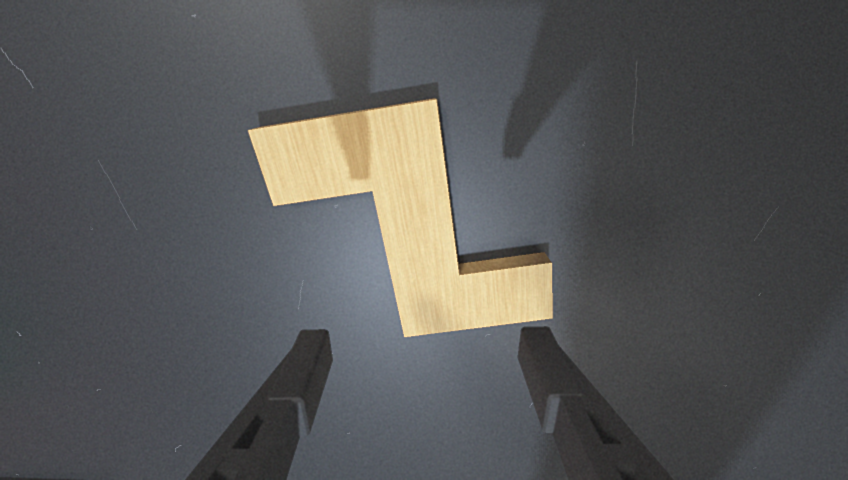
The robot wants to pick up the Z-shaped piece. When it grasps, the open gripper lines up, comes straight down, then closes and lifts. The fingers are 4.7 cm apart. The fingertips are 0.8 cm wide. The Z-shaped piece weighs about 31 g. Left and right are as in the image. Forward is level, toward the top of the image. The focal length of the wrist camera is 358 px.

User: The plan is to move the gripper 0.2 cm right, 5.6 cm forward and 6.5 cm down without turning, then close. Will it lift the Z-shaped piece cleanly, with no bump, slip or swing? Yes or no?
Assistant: No

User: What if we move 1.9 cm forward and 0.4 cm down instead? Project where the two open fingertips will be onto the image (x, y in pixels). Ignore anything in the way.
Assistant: (327, 269) and (522, 267)

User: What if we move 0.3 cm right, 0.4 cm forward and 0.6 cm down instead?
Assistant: (347, 318) and (525, 316)

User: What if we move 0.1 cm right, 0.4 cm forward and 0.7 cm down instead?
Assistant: (341, 314) and (518, 312)
